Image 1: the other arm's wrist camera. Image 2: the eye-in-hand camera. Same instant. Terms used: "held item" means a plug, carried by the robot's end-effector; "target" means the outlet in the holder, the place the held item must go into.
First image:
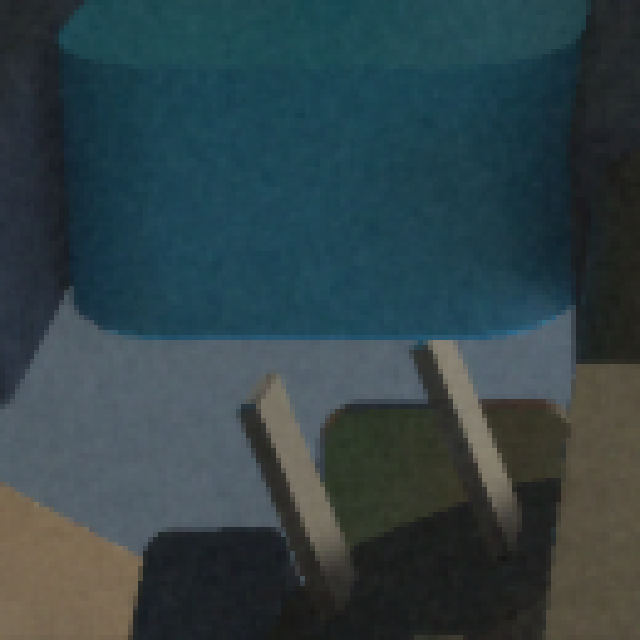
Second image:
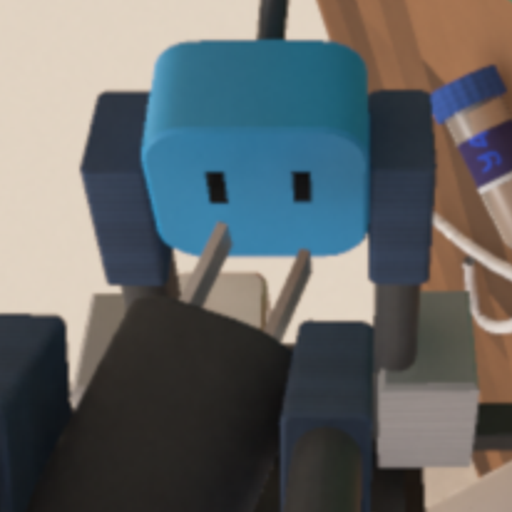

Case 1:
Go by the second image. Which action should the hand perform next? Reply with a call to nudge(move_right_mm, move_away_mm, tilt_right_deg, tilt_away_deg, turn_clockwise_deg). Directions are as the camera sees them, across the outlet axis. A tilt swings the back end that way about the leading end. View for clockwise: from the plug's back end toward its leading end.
nudge(-1.5, -0.7, 20, -9, 0)
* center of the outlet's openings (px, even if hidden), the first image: (359, 219)
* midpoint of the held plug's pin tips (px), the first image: (340, 357)
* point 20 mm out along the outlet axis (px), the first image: (367, 485)
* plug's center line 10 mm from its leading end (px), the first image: (392, 488)
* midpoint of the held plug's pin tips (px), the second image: (266, 244)
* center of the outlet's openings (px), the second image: (259, 187)
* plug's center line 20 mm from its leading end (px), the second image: (209, 366)
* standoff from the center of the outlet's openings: 9.8 mm
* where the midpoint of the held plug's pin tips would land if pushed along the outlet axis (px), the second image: (269, 191)
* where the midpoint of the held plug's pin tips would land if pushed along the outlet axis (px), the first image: (336, 225)
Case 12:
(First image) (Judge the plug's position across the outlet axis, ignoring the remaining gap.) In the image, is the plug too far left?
Yes
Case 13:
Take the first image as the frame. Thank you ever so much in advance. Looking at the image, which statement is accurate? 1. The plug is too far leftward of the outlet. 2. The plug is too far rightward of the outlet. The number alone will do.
1
